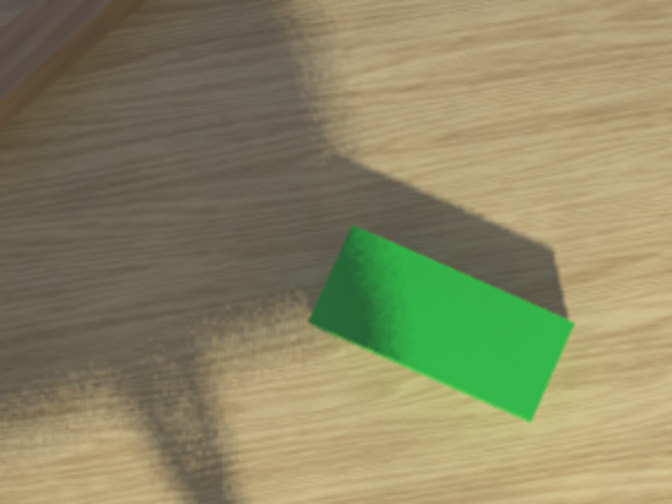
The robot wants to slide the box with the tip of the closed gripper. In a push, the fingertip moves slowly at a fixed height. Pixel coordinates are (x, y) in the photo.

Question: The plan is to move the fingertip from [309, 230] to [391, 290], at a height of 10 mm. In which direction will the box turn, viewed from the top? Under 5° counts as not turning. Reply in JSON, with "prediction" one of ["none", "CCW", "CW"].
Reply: {"prediction": "none"}
